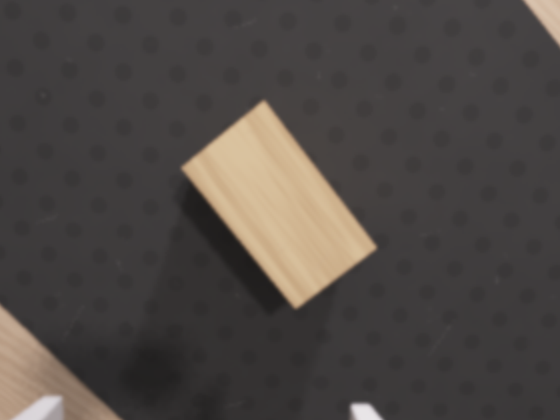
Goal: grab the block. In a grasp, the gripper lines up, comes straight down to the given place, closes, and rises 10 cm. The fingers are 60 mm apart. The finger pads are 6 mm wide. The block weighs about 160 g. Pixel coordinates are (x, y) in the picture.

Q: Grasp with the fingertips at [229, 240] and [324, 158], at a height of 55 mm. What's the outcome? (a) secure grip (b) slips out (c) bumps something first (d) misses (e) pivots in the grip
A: a
